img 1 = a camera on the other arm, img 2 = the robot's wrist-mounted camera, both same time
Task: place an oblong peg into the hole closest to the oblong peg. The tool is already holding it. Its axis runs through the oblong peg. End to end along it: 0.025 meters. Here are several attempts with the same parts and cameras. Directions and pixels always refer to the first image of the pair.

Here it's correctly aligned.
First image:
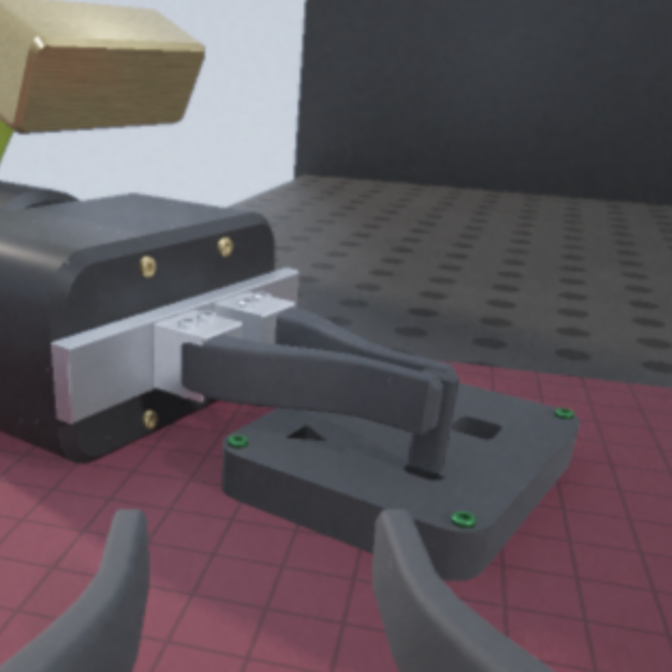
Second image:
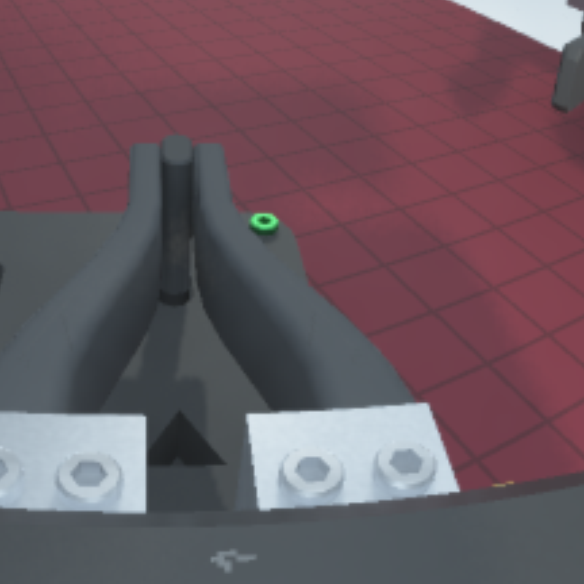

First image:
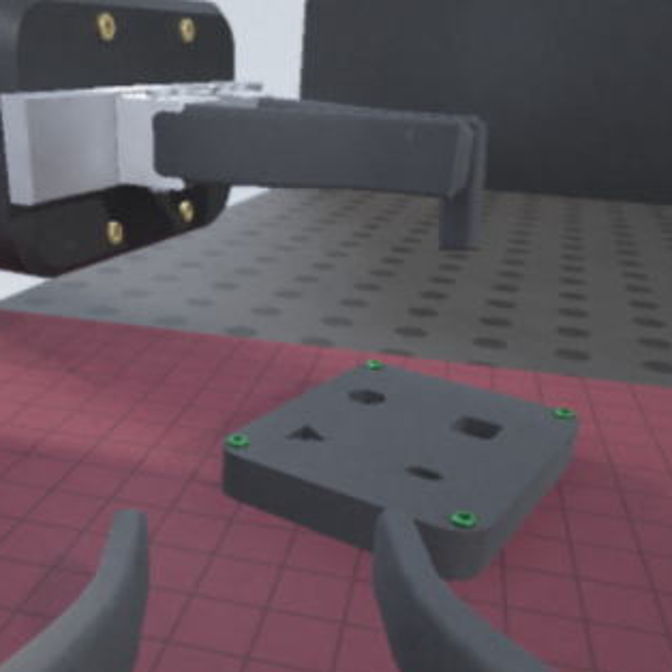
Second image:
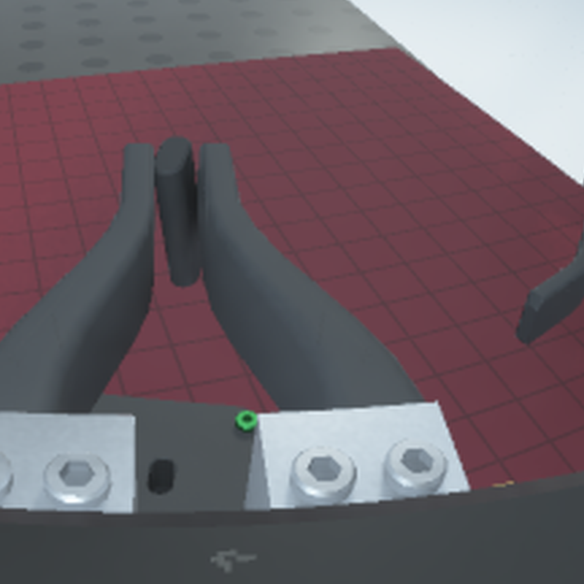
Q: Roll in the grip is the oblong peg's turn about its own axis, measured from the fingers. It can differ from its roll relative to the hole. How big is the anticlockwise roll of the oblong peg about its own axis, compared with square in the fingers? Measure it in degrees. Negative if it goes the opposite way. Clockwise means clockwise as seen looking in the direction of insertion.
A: -17
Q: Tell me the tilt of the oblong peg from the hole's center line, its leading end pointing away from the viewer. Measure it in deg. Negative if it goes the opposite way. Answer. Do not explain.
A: -9
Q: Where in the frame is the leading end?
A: (458, 250)
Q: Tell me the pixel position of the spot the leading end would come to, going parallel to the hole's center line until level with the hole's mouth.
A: (420, 480)
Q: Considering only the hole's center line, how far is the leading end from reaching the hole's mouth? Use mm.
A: 55.9 mm

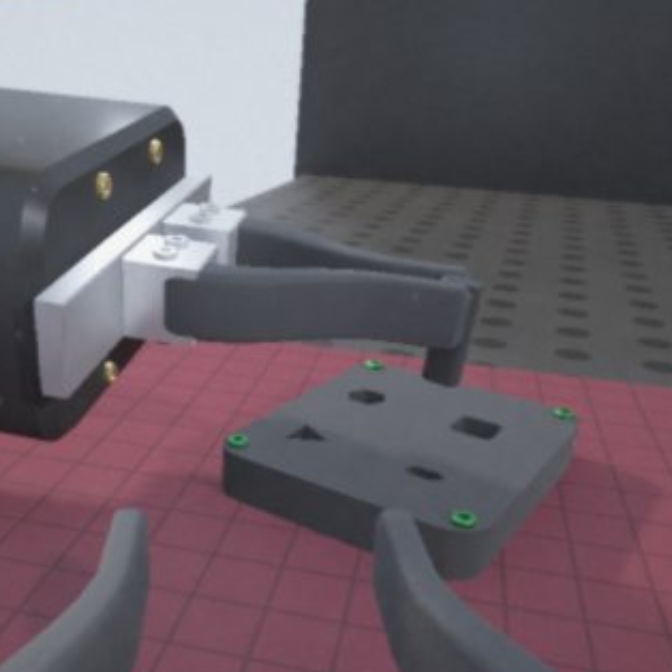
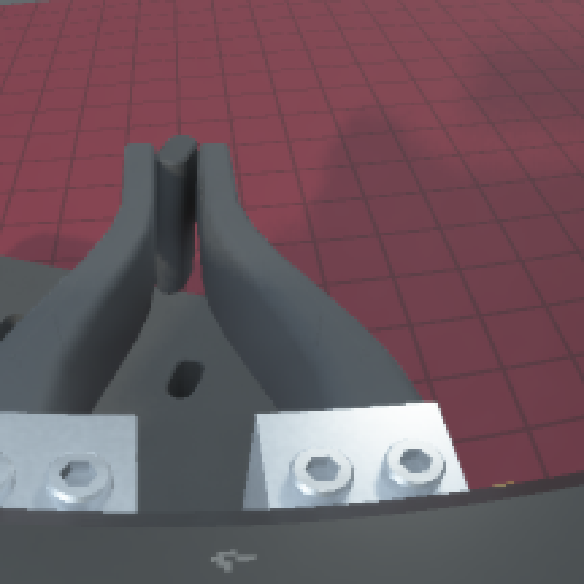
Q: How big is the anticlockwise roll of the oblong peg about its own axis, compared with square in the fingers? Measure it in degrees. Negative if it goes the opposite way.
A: -22
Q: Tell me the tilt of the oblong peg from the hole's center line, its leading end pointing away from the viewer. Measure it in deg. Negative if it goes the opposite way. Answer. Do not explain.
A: 6
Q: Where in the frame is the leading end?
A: (440, 380)
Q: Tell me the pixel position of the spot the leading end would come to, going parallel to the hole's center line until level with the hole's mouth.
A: (424, 472)
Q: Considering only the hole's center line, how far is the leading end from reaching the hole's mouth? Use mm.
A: 24.6 mm

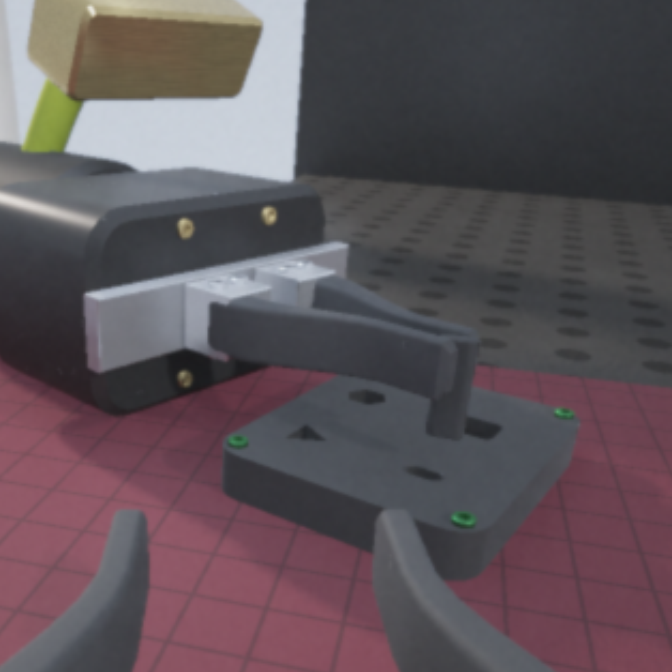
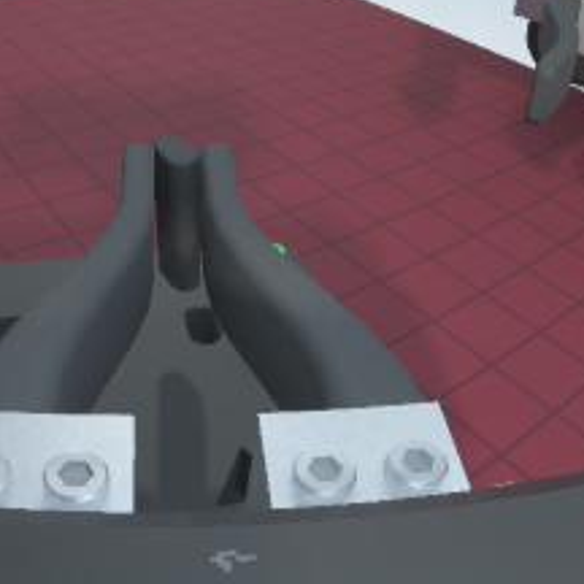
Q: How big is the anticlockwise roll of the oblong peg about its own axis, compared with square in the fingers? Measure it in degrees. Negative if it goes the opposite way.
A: 26
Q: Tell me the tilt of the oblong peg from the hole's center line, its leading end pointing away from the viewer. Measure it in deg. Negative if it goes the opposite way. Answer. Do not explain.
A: -4
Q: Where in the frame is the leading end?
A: (443, 435)
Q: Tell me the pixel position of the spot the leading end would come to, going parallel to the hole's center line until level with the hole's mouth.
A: (438, 469)
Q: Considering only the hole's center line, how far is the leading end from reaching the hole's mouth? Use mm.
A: 9.5 mm
